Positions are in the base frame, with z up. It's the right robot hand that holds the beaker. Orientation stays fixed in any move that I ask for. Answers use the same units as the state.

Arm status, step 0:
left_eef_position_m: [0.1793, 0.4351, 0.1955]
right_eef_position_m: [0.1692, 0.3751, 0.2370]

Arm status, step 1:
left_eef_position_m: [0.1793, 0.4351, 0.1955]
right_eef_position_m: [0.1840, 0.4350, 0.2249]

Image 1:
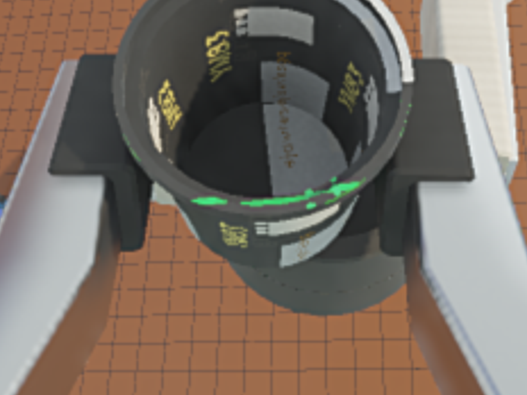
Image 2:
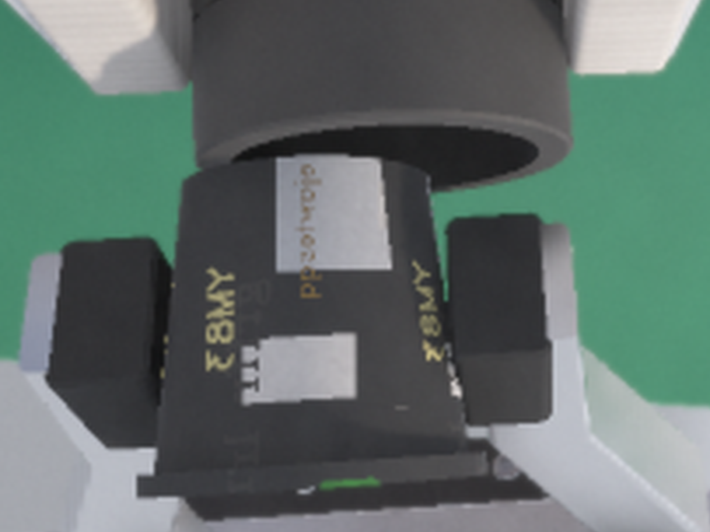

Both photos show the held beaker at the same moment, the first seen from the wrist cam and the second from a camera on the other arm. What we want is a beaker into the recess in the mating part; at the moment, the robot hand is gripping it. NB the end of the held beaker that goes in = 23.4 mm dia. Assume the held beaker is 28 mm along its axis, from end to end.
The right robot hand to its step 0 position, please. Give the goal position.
[0.1692, 0.3751, 0.2370]
